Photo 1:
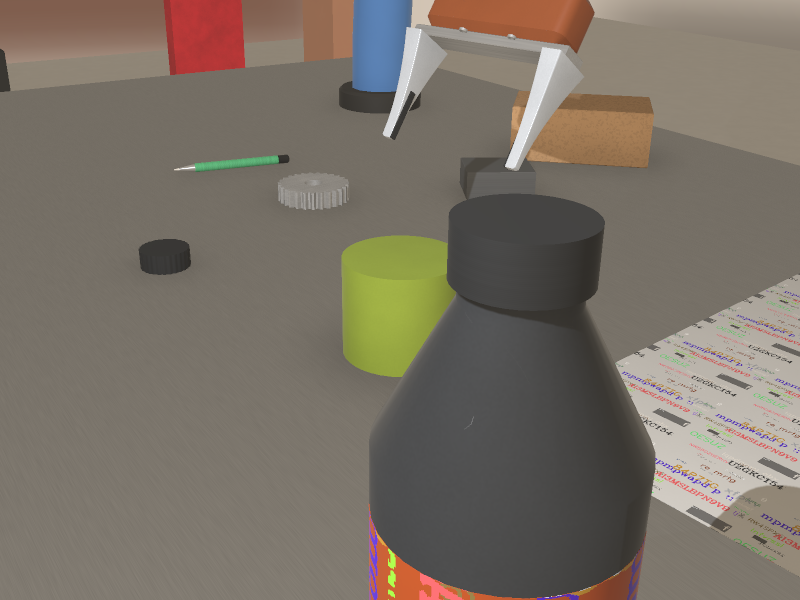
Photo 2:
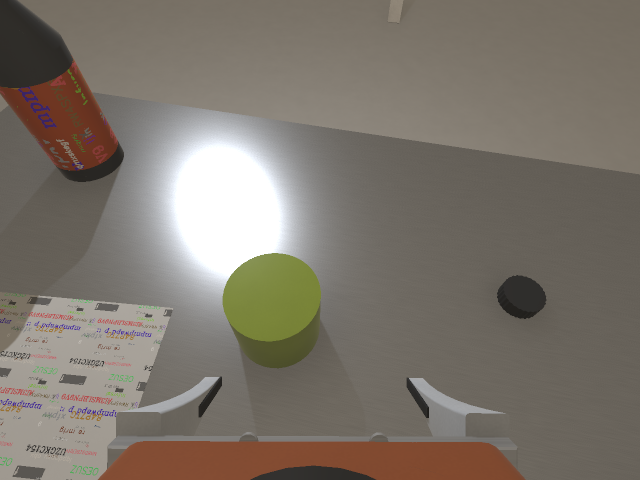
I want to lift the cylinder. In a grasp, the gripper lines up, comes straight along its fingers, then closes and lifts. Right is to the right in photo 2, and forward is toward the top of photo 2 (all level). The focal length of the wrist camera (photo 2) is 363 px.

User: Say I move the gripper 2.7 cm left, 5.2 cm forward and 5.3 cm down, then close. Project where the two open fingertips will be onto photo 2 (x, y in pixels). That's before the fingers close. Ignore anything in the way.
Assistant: (209, 318) and (336, 319)

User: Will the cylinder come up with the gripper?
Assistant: Yes

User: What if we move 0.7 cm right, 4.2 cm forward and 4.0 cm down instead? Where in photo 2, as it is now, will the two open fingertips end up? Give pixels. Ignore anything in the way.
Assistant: (259, 326) and (394, 327)

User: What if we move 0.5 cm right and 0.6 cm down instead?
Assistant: (234, 384) and (413, 385)

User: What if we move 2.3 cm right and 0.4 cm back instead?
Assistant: (272, 391) and (458, 392)

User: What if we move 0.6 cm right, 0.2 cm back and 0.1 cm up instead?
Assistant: (235, 386) and (421, 387)

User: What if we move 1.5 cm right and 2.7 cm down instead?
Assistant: (263, 395) and (424, 396)

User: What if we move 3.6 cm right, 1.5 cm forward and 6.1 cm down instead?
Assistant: (306, 382) and (441, 383)

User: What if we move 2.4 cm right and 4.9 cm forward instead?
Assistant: (282, 284) and (438, 285)

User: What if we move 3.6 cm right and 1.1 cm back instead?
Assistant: (301, 408) and (492, 409)
